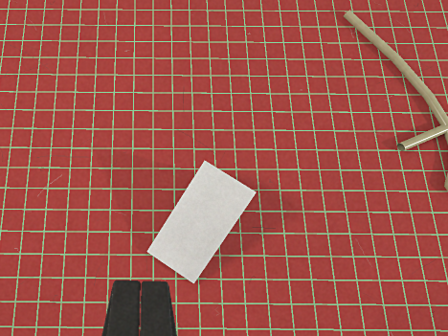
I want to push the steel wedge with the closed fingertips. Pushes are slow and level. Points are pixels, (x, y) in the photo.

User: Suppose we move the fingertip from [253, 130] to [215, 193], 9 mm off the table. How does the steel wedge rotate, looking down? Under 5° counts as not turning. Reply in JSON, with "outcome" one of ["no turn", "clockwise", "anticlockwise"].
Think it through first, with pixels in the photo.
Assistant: In the photo, it goes mostly down.
The center of mass is at [204, 212].
The push's line passes through the center of mass.
Pushing down, through the center of mass, slides it with almost no turn.
Answer: {"outcome": "no turn"}
